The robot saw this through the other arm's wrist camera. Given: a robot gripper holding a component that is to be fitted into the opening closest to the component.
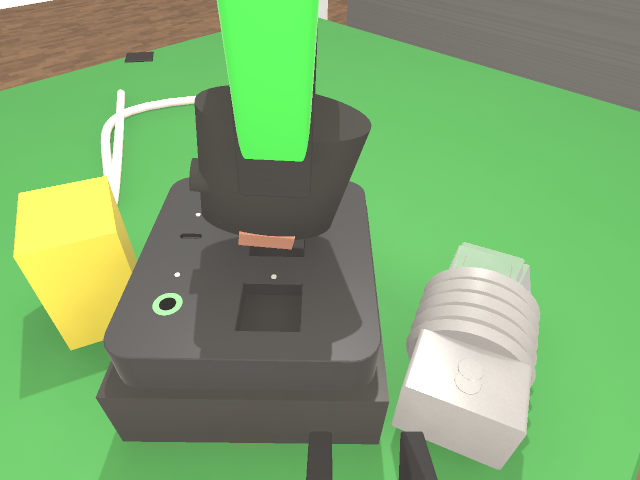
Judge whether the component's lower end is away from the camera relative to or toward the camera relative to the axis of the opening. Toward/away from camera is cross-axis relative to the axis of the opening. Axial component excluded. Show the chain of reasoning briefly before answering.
Tip at [266, 225], opening at [278, 238]
Gap along the axis ≈ 6.1 mm
Pushed straight in, it lands at [267, 237]
Its miss has a component of 1.6 px away from the camera
Scale that way ≈ 1.62 px/mm
Offset = 1.6 / 1.62 = 1.0 mm
Final answer: away
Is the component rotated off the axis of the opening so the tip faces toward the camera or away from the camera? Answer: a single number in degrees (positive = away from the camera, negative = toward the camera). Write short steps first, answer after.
If it were straight, the component would be seen about 50° from end-on
It's seen about 31° from end-on
Its top leans 50 - 31 = 19° toward the camera, so its tip points away from the camera
Final answer: 19
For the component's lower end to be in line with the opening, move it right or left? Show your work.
Tip at [266, 225], opening at [278, 238]
Gap along the axis ≈ 6.1 mm
Pushed straight in, it lands at [267, 237]
Its miss has a component of 11.1 px left
Scale that way ≈ 2.46 px/mm
Offset = 11.1 / 2.46 = 4.5 mm
Final answer: right
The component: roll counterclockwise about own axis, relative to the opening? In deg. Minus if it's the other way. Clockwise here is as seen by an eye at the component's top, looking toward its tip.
3
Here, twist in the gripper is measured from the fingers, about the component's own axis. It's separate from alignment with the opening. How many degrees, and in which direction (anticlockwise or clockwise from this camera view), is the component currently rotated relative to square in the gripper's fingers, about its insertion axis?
5°, anticlockwise
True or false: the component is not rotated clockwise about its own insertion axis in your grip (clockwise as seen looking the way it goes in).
True
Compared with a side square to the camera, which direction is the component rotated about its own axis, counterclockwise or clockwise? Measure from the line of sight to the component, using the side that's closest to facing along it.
counterclockwise
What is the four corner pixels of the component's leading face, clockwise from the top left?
[243, 203], [291, 208], [290, 249], [239, 244]
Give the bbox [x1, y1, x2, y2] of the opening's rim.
[249, 221, 305, 256]
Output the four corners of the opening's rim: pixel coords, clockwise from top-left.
[255, 221], [305, 222], [303, 256], [249, 255]
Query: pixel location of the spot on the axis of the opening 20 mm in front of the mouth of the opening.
[276, 198]
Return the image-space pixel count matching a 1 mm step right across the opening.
2.5
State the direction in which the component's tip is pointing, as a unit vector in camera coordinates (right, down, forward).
[-0.21, 0.49, 0.85]
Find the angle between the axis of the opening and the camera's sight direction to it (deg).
48 degrees
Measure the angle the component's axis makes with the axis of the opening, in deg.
21 degrees
